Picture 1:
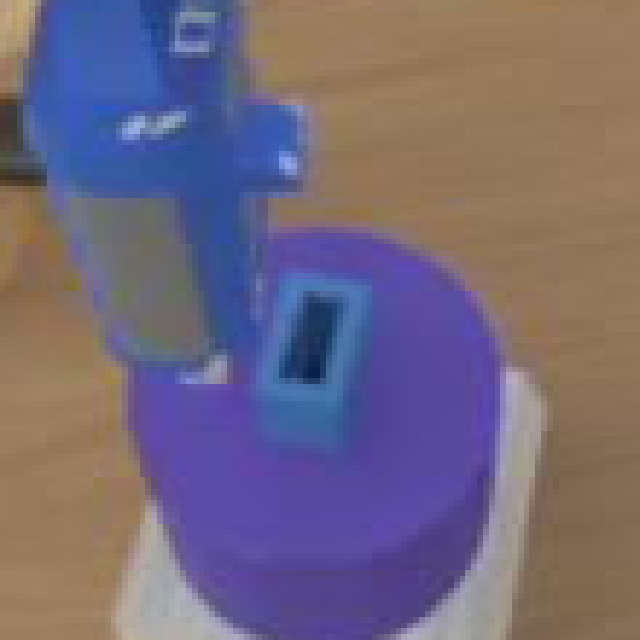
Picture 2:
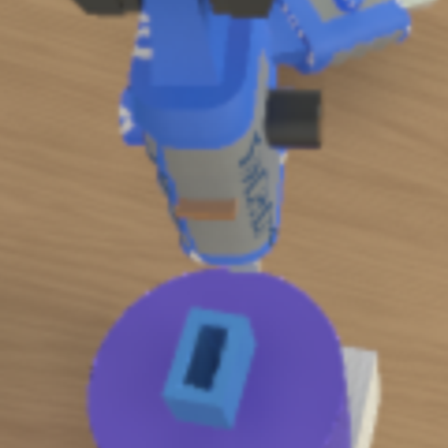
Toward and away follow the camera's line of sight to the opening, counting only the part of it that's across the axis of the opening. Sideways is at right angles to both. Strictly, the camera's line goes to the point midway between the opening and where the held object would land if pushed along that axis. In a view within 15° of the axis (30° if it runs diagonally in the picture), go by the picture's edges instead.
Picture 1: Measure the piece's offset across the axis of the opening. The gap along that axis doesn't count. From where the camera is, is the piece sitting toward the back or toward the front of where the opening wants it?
front
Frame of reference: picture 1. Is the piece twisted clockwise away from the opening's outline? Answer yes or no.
No
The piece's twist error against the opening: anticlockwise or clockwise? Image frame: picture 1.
The twist error is anticlockwise.
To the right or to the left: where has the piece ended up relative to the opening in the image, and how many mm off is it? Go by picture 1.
To the left, 12.6 mm
